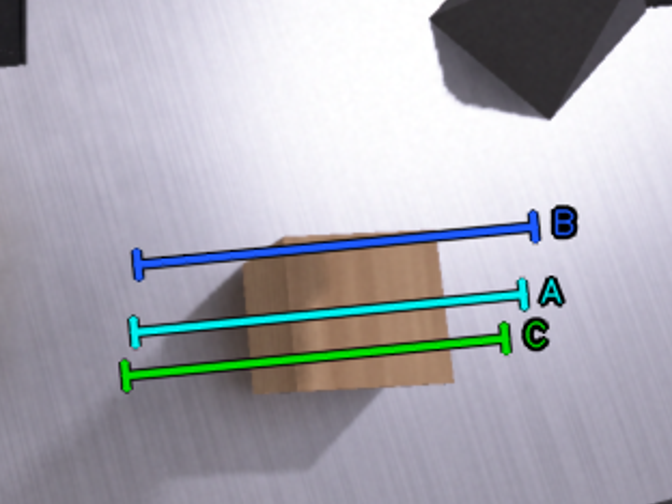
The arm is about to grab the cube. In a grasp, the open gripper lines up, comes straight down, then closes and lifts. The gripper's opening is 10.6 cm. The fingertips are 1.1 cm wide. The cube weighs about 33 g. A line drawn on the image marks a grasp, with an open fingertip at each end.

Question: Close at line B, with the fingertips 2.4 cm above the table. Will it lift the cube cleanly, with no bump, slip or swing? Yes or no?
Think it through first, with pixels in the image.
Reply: Open fingertips: (137, 264) and (534, 226)
Way in: clear.
The fingers overlap it by 1.4 cm from their tips.
Width at the pads: 3.7 cm
Once gripped, the pads press on it head-on.
Weight: about 33 g
Center of mass: (337, 317), 1.8 cm horizontally from the middle of where it's gripped
The pads can hold that.
Answer: Yes
